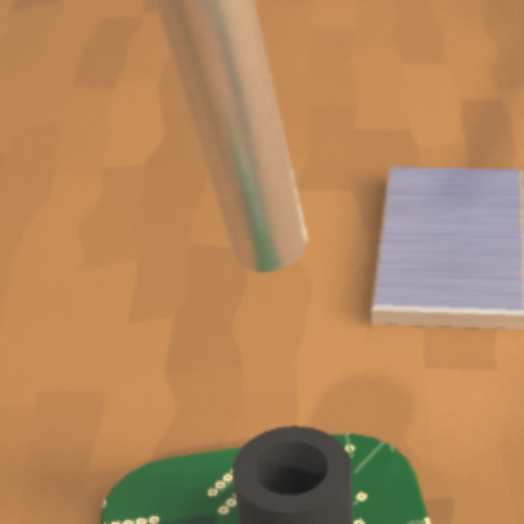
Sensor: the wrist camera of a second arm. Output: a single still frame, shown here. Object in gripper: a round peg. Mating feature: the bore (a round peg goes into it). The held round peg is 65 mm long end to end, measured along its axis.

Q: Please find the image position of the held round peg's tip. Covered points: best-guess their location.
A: [270, 246]
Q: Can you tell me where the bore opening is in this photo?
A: [291, 467]
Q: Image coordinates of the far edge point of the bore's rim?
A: [289, 441]
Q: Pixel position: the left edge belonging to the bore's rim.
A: [254, 471]
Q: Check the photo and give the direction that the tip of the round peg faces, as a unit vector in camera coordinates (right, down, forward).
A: [0.15, 0.50, 0.85]
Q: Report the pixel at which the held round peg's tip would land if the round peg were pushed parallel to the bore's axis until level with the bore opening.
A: [291, 467]
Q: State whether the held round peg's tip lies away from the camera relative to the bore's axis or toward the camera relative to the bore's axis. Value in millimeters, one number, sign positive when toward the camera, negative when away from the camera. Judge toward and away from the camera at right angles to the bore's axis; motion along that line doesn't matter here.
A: -0.1
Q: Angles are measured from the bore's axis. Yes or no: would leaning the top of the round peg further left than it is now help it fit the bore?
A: no
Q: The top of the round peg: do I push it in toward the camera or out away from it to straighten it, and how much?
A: Out away from the camera, 10.9 degrees
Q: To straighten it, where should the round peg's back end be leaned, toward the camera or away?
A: It should be leaned away from the camera.
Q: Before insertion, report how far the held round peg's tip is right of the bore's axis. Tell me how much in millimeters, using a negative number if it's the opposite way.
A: 0.0
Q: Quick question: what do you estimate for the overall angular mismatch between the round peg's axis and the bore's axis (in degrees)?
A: 12.9°
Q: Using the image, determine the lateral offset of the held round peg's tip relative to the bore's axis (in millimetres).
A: 0.1 mm
